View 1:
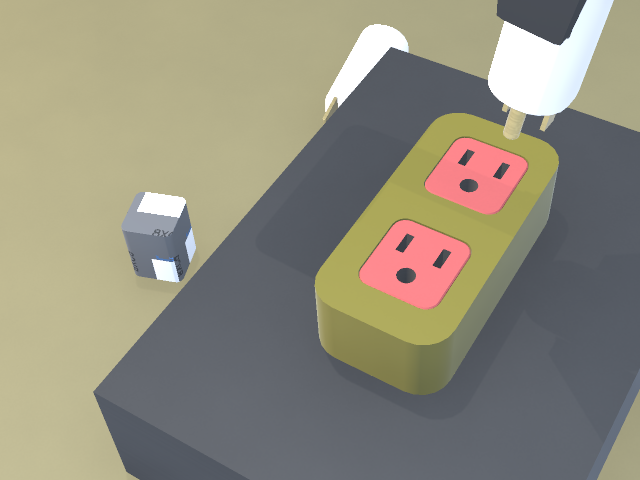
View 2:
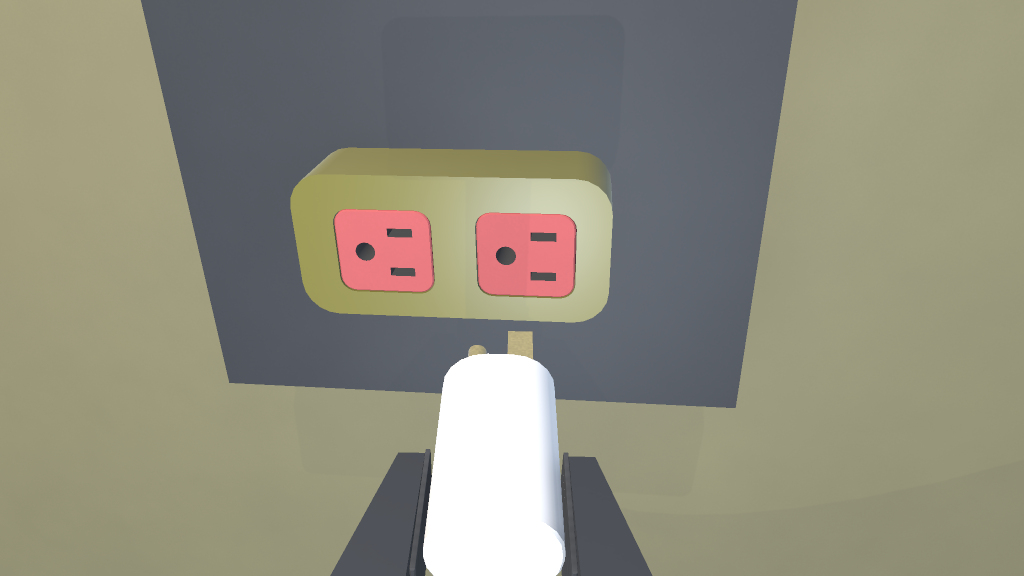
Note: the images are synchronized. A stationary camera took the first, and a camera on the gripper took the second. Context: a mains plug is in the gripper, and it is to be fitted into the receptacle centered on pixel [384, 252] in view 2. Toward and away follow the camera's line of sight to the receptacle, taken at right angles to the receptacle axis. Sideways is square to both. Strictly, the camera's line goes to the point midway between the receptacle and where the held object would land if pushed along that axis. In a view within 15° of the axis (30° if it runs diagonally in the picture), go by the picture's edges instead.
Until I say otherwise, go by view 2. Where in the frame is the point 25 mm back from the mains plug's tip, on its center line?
[497, 418]
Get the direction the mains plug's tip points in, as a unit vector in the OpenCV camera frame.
[0.00, -0.56, 0.83]
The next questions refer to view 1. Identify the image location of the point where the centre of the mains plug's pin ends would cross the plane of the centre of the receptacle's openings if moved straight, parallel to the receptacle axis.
[509, 196]
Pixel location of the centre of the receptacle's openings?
[415, 262]
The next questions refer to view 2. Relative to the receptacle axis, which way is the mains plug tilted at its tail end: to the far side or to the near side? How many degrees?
4° to the far side
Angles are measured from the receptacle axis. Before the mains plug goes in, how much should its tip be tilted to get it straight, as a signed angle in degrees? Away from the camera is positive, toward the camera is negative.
+4°
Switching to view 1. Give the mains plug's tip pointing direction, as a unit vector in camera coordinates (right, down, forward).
[-0.10, 0.66, 0.74]
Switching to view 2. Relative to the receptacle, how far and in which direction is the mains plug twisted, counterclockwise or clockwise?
It's twisted 3° clockwise.
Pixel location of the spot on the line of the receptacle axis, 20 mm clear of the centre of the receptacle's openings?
[365, 282]
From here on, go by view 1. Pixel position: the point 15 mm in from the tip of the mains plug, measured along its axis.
[532, 85]
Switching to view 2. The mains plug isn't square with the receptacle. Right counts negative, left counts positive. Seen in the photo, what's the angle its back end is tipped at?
-8°
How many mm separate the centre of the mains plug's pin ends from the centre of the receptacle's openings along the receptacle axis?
31 mm
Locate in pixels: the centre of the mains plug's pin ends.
[499, 351]
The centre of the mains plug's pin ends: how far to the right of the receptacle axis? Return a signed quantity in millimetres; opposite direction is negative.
40
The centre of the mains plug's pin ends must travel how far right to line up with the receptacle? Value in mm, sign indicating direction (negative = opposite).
-40
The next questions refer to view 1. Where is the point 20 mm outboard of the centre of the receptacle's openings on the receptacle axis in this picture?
[417, 218]
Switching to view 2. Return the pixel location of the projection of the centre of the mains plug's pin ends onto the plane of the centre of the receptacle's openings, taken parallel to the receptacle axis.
[512, 296]
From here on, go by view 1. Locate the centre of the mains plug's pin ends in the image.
[519, 125]
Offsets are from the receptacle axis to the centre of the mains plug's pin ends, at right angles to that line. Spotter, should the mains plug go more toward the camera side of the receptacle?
Yes
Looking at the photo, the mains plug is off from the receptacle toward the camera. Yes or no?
No
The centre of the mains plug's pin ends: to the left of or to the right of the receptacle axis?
Right
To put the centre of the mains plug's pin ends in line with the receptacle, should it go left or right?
Left
